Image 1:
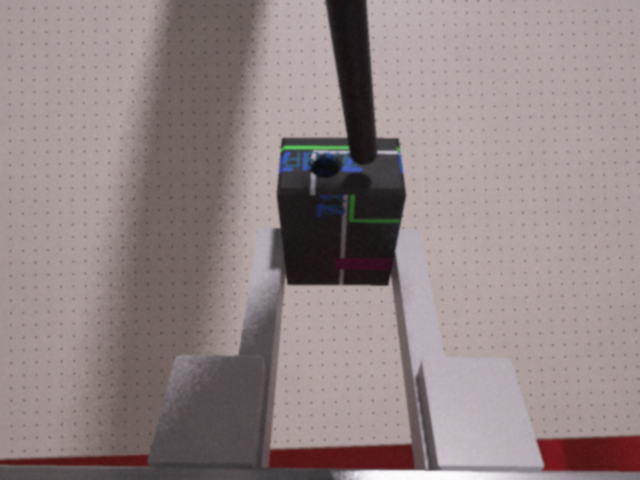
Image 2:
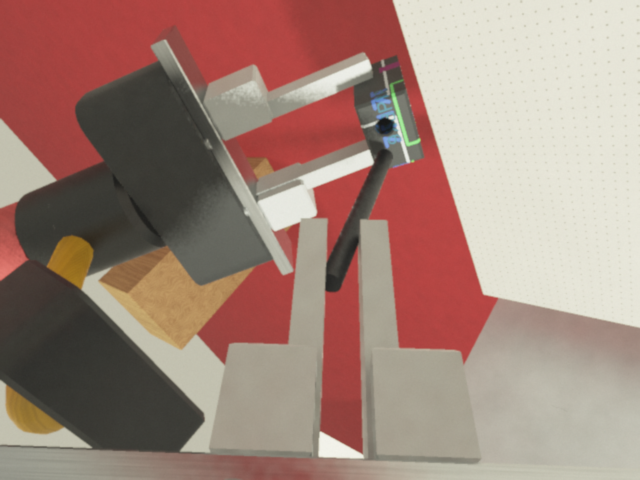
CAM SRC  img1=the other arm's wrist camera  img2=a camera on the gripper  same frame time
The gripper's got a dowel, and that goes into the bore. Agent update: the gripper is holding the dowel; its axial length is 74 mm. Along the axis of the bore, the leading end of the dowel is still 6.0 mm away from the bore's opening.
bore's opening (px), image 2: (384, 126)
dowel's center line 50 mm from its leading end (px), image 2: (353, 230)
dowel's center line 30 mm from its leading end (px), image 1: (350, 40)
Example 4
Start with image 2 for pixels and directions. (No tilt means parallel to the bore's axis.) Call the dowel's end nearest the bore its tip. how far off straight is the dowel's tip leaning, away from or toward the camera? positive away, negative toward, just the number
+6.3°
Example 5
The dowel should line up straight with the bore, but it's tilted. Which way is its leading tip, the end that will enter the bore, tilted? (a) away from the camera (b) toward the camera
a
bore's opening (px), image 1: (324, 165)
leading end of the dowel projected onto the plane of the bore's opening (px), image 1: (361, 174)
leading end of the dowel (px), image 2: (385, 156)
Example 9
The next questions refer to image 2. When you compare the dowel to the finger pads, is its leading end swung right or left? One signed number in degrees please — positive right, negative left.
14.7
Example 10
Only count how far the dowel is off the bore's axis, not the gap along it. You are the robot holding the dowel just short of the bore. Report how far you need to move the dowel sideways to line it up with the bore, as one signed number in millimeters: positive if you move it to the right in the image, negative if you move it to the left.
+1 mm
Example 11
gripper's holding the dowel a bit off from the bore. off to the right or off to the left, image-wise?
to the left
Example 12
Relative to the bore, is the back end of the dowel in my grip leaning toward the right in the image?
No
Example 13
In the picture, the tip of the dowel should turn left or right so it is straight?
left
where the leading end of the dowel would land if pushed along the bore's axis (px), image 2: (383, 148)
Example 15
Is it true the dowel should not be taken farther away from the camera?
Yes
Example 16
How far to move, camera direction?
9 mm toward the camera.
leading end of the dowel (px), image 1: (363, 153)
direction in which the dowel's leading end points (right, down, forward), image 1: [0.15, 0.42, 0.90]
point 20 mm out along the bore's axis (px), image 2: (388, 153)
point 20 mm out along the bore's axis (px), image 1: (324, 89)
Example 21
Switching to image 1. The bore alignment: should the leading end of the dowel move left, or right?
left
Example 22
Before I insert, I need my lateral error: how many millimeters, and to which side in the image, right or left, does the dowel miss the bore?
8 mm, right
